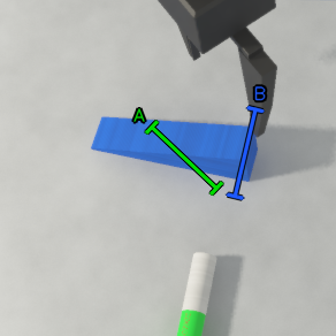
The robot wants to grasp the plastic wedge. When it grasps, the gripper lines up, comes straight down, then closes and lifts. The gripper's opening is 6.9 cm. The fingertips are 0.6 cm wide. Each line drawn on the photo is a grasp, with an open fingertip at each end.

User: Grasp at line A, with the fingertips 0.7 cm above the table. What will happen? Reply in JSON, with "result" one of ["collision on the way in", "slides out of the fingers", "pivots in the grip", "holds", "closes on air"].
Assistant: {"result": "collision on the way in"}
